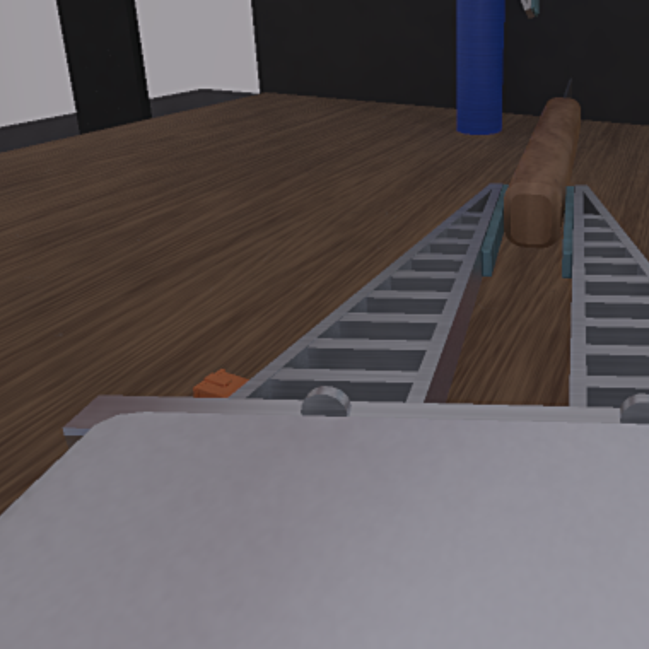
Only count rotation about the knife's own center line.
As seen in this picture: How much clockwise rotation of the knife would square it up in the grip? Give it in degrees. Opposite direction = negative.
-1
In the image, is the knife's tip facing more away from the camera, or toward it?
Away
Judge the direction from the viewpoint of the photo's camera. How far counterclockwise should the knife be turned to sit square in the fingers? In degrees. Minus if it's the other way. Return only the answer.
1
